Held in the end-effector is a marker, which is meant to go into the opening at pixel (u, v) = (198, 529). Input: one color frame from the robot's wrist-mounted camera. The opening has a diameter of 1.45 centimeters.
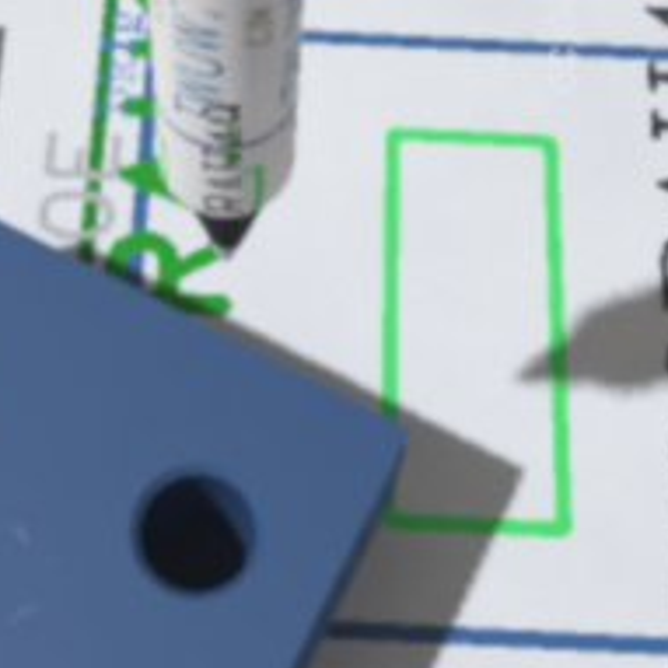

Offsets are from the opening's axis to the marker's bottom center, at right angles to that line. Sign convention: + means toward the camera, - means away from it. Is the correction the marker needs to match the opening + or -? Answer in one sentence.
The correction is +.

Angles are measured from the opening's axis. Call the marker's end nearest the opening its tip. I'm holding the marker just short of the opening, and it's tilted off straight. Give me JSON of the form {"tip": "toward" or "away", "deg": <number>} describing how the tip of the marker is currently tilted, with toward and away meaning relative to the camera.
{"tip": "toward", "deg": 3}

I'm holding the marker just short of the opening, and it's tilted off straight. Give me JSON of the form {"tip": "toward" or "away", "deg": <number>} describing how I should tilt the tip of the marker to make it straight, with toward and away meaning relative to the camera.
{"tip": "away", "deg": 3}

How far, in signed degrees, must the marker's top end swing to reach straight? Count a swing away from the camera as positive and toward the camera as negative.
-3°

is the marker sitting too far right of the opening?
yes
